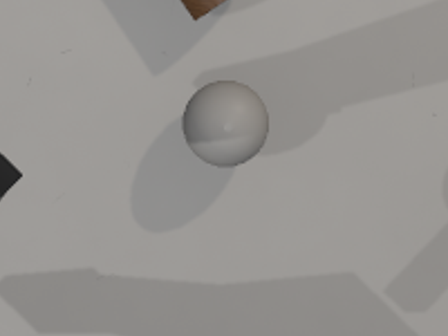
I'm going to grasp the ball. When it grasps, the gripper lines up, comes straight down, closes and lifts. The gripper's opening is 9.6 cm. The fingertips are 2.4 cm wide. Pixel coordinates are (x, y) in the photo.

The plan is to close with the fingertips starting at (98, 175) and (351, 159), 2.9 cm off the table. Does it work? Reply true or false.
false
